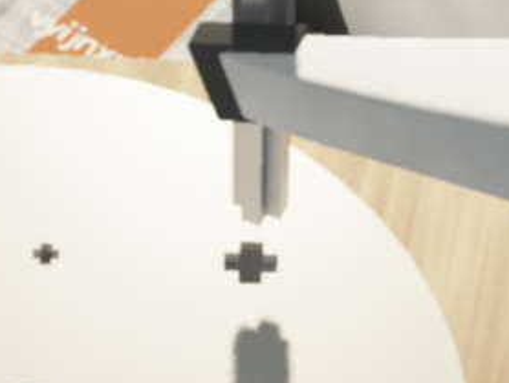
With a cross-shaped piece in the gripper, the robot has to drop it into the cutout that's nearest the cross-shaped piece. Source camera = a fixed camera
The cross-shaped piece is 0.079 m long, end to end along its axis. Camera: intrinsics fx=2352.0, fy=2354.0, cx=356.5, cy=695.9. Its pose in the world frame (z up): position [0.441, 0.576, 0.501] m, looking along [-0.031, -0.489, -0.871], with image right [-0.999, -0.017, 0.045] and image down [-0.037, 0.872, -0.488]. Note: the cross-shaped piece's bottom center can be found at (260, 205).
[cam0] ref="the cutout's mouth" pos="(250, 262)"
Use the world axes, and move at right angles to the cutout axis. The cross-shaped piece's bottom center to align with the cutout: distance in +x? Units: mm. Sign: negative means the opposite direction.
2
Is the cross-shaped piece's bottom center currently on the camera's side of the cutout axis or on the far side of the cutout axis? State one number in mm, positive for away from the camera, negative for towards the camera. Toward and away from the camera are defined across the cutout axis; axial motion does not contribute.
1
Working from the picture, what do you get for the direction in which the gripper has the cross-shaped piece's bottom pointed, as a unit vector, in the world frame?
[0.00, 0.00, -1.00]
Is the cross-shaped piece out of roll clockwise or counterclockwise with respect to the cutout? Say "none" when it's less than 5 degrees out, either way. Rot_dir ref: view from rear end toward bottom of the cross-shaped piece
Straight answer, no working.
Clockwise
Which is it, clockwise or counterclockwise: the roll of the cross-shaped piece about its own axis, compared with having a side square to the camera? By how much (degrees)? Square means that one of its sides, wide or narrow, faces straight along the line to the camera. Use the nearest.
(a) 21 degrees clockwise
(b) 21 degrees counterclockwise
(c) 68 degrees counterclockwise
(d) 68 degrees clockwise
a
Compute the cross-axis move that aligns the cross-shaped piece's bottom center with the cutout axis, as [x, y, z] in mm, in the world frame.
[1.9, 0.8, 0.0]
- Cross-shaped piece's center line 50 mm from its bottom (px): (262, 33)
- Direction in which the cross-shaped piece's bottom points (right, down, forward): [-0.05, 0.49, 0.87]
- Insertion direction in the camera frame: [-0.05, 0.49, 0.87]
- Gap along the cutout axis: 18 mm
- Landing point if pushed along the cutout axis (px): (259, 260)
